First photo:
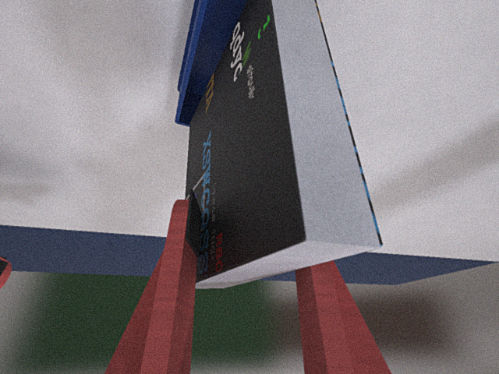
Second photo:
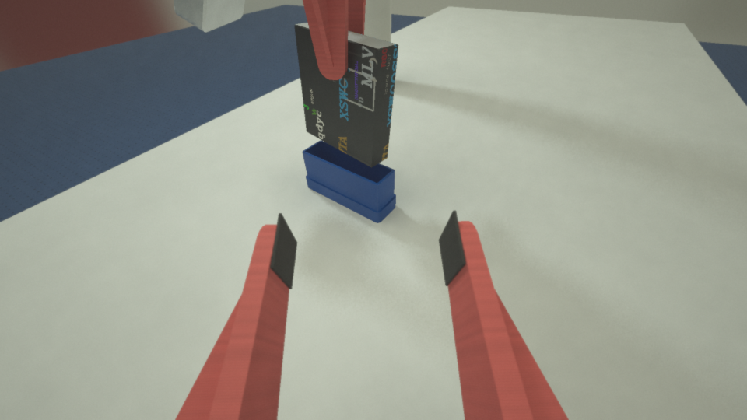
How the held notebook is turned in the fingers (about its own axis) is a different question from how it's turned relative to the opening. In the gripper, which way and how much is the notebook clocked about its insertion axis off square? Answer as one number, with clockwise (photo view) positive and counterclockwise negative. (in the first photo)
26.9°
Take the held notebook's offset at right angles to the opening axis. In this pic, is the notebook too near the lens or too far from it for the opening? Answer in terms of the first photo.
Too near
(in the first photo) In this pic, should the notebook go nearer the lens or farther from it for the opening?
Farther
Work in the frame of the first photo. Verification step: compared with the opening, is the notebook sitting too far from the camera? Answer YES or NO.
NO
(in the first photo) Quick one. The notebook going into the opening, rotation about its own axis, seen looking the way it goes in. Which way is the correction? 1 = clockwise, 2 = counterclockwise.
2
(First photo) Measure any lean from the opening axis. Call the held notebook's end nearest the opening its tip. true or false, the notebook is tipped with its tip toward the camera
true
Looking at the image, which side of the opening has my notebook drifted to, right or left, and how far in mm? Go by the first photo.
Right, 10.7 mm
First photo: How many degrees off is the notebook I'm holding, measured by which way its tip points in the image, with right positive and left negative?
-2.2°
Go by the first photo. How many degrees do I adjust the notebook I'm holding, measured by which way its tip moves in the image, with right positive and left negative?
2.2°
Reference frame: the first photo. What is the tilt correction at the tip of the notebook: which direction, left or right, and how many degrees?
Right, 2.2°
